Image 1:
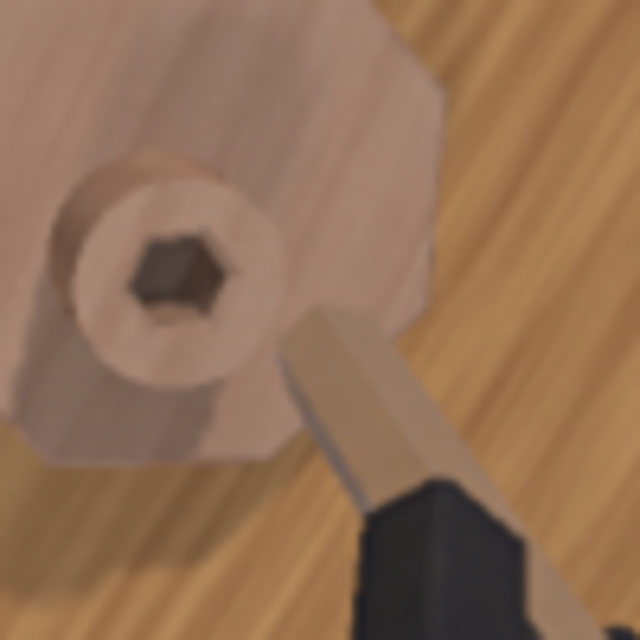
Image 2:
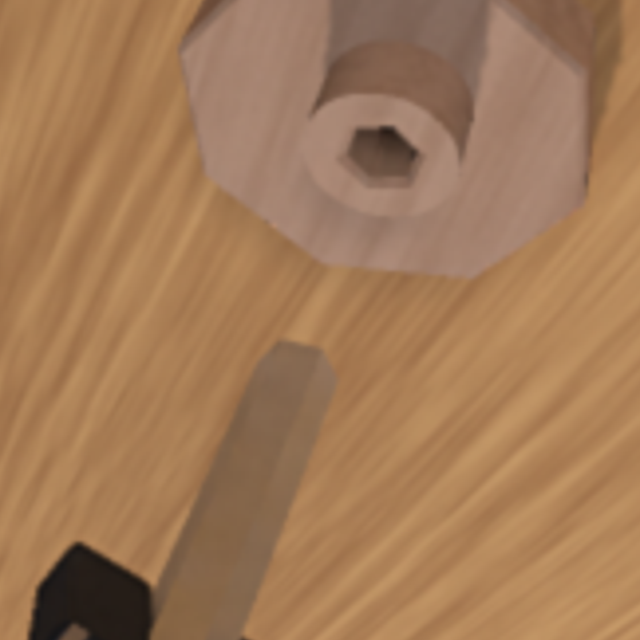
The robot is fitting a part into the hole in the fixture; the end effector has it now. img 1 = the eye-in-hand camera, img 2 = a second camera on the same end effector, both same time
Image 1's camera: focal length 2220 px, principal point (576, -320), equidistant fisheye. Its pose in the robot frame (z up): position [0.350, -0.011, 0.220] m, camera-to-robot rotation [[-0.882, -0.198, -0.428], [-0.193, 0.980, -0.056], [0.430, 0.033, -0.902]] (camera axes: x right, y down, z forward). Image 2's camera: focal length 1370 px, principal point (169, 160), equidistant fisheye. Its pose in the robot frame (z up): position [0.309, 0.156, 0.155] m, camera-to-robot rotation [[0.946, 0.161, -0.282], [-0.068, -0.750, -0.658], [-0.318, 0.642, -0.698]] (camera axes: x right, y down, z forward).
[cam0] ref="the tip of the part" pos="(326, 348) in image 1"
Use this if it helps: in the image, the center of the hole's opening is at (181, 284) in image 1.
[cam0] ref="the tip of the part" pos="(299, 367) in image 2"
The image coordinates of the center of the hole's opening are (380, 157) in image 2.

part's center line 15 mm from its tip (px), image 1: (385, 439)
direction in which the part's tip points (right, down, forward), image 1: [-0.39, -0.20, 0.90]
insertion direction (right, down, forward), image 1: [-0.43, -0.03, 0.90]
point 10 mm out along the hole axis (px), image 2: (363, 209)
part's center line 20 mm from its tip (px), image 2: (250, 486)
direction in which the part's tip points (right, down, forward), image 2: [0.32, -0.51, 0.80]
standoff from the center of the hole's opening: 32.9 mm
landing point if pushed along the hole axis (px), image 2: (363, 180)
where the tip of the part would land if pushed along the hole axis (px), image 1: (211, 241)
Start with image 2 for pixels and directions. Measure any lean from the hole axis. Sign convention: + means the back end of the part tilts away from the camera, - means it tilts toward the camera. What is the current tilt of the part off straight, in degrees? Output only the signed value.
-10
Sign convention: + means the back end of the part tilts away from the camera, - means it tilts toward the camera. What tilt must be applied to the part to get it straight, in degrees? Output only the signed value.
+10
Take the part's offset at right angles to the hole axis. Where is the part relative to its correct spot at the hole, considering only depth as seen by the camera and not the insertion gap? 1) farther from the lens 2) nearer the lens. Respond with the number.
1
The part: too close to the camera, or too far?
Too far
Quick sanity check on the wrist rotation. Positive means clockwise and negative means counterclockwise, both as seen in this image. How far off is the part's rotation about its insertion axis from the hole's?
18°
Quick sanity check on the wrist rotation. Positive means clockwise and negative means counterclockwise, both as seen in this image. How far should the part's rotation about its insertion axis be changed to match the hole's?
-18°
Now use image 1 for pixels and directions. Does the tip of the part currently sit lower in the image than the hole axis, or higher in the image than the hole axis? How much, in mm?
4.0 mm higher
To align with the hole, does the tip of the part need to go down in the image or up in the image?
down
